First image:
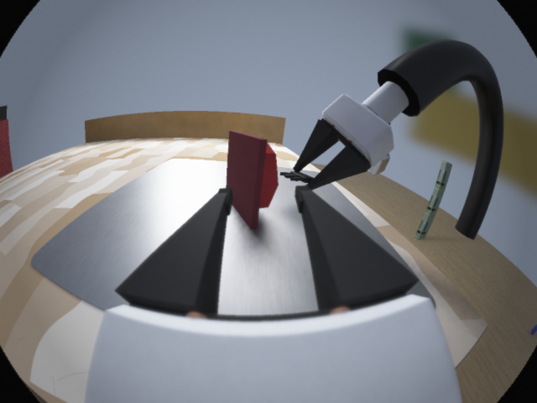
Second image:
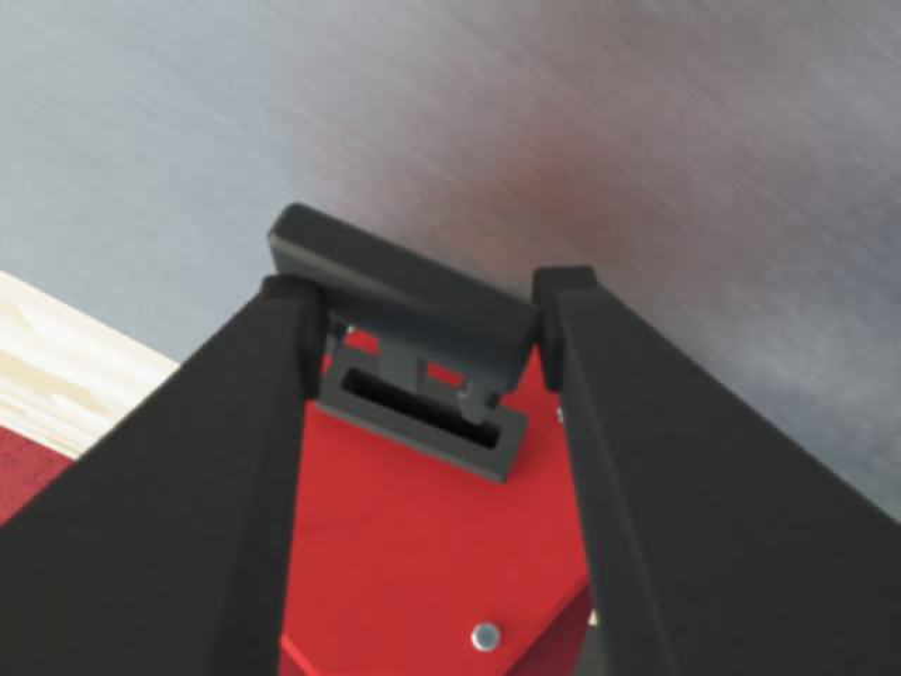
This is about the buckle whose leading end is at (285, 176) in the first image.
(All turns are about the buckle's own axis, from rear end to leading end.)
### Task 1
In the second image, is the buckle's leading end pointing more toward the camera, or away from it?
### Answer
away
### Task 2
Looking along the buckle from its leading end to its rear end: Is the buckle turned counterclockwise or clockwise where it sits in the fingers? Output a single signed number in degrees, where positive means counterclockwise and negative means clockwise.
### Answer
27
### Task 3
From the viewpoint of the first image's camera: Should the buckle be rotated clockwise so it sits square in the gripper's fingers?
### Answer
yes
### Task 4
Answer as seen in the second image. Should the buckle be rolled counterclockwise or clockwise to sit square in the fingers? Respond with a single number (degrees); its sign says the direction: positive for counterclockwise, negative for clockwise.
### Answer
27
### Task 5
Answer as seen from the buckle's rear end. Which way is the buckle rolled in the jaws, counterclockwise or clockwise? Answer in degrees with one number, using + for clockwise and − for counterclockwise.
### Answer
27
